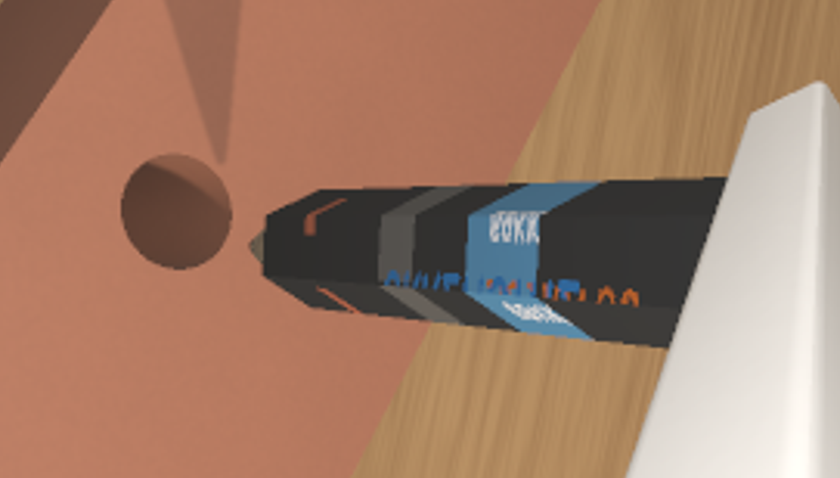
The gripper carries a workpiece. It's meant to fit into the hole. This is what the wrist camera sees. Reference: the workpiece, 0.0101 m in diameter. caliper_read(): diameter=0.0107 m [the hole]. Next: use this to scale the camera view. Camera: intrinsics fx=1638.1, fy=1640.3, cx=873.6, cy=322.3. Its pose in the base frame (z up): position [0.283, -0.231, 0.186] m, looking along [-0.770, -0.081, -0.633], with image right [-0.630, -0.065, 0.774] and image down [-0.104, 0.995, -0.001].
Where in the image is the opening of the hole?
(177, 211)
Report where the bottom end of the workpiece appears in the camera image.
(254, 246)
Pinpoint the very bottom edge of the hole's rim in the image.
(184, 269)
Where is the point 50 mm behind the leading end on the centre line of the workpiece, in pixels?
(510, 257)
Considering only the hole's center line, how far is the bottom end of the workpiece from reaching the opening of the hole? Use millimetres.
6.6 mm
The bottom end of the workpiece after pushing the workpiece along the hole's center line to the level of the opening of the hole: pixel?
(217, 248)
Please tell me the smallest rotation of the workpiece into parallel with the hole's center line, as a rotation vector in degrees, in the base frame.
[4, -10, 0]
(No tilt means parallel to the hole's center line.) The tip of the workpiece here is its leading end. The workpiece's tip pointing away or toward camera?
away
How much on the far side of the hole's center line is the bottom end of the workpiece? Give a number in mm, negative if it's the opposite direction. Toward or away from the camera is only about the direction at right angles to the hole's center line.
3.5
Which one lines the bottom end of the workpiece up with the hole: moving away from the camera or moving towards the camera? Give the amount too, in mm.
towards, 3.5 mm
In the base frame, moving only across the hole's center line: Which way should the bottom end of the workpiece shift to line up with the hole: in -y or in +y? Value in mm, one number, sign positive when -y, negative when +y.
2.9
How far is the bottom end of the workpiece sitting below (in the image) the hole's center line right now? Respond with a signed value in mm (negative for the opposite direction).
3.7
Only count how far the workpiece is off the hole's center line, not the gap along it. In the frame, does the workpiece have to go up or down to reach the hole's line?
It has to go up in the frame.
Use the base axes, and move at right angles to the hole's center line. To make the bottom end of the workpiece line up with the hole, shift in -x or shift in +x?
+x
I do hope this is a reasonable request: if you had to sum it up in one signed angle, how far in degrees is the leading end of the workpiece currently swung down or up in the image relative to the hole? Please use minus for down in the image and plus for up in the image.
+2°
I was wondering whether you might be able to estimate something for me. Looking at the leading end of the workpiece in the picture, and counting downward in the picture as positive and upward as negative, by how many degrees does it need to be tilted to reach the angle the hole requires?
+2°
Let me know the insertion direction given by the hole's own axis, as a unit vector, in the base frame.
[0.00, 0.00, -1.00]
